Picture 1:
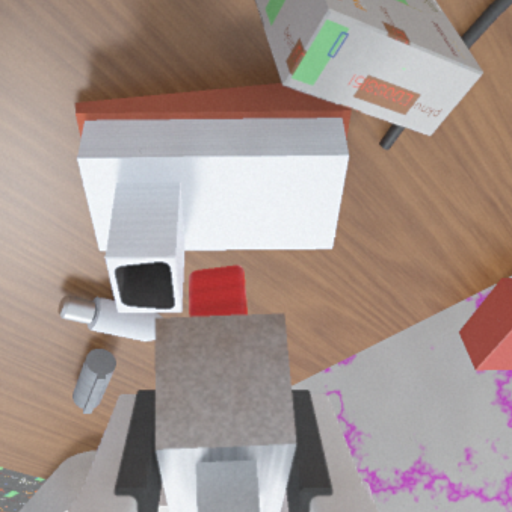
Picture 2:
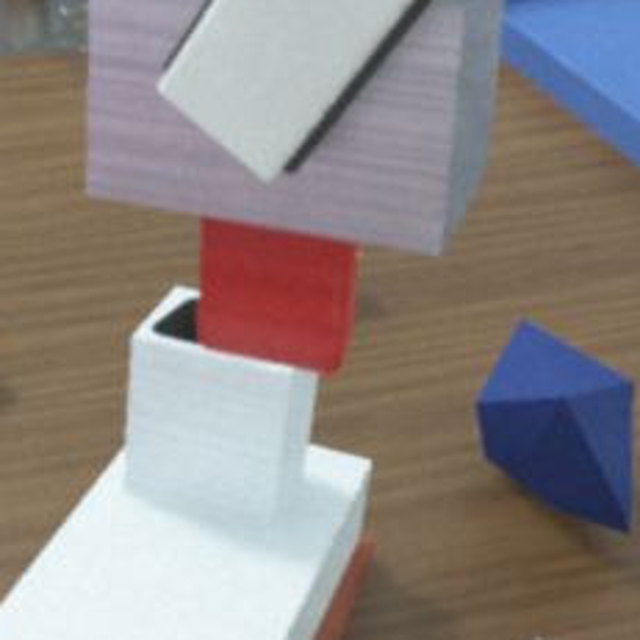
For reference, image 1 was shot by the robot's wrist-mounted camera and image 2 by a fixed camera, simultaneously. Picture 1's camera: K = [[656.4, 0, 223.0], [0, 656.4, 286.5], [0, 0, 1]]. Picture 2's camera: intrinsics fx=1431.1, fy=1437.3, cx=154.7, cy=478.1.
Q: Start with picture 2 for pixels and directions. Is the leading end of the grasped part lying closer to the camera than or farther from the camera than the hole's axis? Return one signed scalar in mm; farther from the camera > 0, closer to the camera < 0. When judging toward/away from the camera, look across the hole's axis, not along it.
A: -23

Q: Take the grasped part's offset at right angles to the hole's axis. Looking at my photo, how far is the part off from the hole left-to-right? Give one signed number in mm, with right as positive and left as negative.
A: +7 mm

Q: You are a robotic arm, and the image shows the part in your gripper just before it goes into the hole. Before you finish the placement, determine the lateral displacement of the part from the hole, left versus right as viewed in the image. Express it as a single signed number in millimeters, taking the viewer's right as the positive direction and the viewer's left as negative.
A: +7 mm
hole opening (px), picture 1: x=145, y=286
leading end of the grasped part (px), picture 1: x=216, y=288
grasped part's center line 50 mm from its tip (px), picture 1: x=225, y=478
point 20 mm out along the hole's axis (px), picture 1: x=139, y=346
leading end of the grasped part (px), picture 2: x=280, y=339
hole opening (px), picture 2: x=231, y=327
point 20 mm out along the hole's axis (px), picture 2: x=243, y=206
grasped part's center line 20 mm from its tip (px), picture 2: x=288, y=204
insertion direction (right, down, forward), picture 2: [-0.06, 0.83, 0.55]
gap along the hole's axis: 11 mm
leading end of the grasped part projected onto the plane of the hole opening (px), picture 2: x=271, y=408
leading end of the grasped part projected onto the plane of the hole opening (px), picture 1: x=216, y=256
